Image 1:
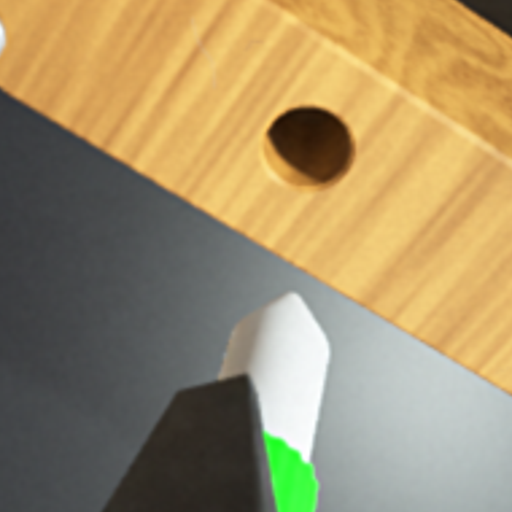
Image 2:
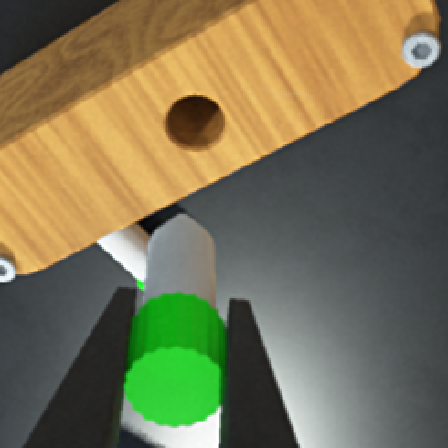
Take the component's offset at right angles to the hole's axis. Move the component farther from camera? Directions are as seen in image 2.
Yes
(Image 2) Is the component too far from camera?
No
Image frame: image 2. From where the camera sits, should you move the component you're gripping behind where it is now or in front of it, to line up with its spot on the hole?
Behind
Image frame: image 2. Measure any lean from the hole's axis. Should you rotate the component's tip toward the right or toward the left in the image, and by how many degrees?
Toward the right, 2.0°
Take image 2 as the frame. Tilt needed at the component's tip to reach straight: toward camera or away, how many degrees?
Toward, 4.9°
